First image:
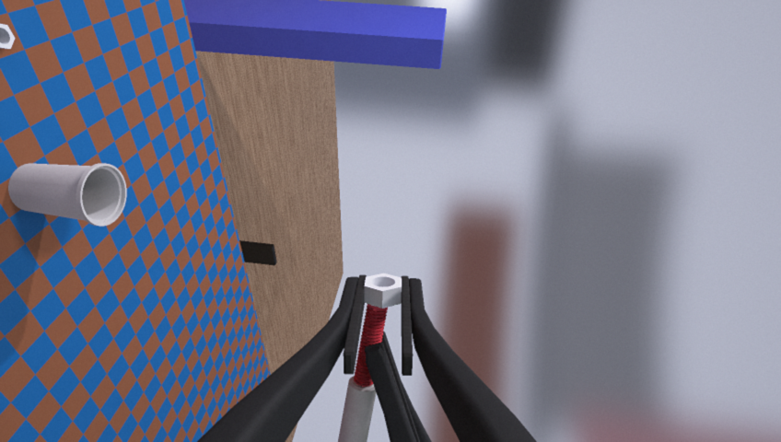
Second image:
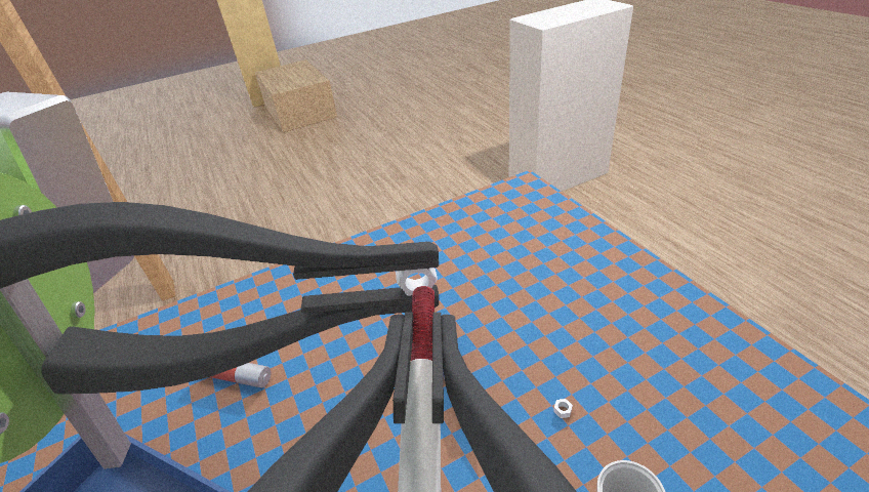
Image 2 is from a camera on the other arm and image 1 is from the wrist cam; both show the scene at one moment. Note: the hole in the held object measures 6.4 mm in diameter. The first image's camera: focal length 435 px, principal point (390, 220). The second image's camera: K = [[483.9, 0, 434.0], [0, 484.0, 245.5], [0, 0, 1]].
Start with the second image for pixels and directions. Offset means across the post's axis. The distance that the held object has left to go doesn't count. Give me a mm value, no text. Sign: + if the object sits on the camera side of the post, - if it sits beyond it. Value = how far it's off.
1.0
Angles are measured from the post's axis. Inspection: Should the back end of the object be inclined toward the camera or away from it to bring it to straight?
The back end should be inclined 10° toward the camera.
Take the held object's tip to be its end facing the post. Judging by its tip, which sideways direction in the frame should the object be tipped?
Left
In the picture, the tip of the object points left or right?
right
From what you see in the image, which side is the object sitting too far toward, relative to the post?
The left
